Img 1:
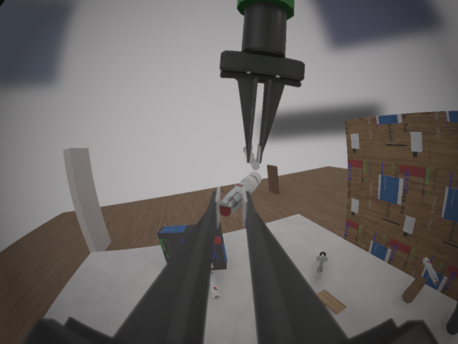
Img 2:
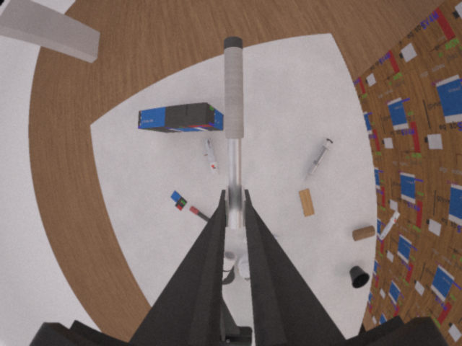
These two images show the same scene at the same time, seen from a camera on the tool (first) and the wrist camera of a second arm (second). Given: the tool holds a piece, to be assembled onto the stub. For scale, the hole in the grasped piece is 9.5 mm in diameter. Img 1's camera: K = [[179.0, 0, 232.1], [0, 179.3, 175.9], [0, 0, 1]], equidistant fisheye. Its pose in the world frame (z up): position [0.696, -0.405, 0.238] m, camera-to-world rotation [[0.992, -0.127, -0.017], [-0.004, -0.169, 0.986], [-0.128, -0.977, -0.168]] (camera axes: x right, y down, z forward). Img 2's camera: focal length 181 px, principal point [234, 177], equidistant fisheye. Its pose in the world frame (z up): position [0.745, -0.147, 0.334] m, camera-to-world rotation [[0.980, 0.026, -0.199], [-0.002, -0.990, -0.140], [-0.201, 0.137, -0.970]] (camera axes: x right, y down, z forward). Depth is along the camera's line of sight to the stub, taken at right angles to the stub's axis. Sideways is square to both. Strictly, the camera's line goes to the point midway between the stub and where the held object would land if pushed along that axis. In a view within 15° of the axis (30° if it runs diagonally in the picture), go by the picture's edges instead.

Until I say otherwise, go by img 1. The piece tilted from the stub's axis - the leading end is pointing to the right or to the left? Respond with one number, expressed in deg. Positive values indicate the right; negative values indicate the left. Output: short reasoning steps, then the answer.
Leading end at [254, 178]
50 mm back along its center line: [236, 197]
If it were straight, that would be at [262, 199]
The difference has a component of 23.6 px to the left
At about 1.37 px/mm, that's 23.6 / 1.37 = 17.2 mm
Its tail end leans asin(17.2 / 50) = 20° that way, so its leading end points to the right
Final answer: 20
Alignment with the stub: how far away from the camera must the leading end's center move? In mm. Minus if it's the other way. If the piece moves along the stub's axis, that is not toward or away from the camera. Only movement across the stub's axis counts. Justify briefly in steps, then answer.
Img 1: leading end at [254, 178], stub at [255, 166]
Img 2: leading end at [229, 255], stub at [235, 226]
Let g be the gap along the axis, d the offset away from img 1's camera, and s the offset to the right in img 1
s ≈ -6.4 mm
In img 1 it looks 9.5 mm out along the axis: 0.27 g + 0.96 d + 0.05 s = 9.5
In img 2 it looks 25.4 mm out along the axis: 0.86 g - 0.44 d + 0.26 s = 25.4
Solving: g = 32.1 mm, d = 1.2 mm
Final answer: -1.2
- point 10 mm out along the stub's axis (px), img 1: [257, 168]
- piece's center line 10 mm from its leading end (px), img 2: [225, 262]
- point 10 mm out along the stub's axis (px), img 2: [235, 237]
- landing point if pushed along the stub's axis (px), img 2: [229, 223]
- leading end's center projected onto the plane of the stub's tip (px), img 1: [251, 169]
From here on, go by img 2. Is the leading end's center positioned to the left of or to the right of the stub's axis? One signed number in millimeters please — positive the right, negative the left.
-4.9
